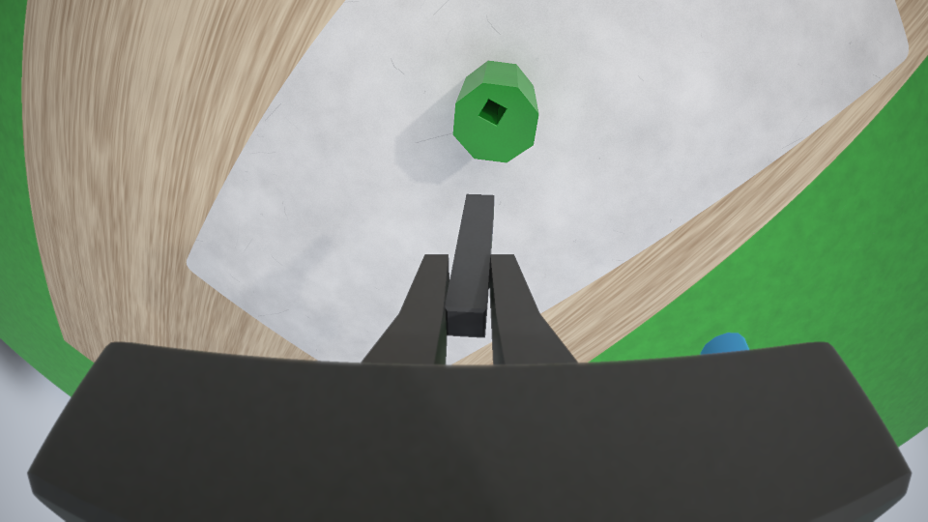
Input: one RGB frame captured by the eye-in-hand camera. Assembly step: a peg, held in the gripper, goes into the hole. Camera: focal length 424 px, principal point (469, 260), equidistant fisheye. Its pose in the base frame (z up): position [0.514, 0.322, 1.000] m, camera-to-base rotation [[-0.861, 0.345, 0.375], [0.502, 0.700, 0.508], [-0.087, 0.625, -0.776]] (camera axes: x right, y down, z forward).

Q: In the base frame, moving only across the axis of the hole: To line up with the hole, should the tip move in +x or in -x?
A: -x
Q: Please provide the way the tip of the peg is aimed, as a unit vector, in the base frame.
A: [0.03, 0.04, -1.00]
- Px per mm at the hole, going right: 2.1
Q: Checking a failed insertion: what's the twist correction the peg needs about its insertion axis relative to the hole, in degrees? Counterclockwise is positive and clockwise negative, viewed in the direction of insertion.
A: -28°
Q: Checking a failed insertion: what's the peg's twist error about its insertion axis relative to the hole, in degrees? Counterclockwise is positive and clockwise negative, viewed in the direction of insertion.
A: 28°
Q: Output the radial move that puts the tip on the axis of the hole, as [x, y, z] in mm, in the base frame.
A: [-3.1, -4.0, 0.0]
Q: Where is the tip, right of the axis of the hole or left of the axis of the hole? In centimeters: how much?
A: Left, 0.02 cm
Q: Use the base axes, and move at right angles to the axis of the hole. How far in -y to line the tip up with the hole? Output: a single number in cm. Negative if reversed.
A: 0.40
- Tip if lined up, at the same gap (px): (482, 192)
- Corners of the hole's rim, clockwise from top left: (488, 99), (506, 109), (496, 125), (478, 116)
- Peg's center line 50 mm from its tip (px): (466, 312)
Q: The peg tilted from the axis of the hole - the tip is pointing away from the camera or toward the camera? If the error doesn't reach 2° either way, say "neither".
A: Away
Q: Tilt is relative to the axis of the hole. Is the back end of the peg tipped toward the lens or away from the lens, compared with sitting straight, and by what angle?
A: Toward the lens, 3°
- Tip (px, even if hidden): (480, 205)
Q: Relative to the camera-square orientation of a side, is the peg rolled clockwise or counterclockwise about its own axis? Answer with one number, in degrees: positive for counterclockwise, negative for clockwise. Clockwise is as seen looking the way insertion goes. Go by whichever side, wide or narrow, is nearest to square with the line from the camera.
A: 6
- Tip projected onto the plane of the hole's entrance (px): (490, 122)
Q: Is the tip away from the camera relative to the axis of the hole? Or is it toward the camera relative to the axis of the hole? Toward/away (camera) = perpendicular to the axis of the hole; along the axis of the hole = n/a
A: Away
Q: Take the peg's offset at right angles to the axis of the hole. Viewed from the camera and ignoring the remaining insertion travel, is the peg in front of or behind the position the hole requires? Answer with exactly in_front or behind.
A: behind
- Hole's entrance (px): (492, 112)
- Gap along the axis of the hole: 7.80 cm
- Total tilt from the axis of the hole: 3°
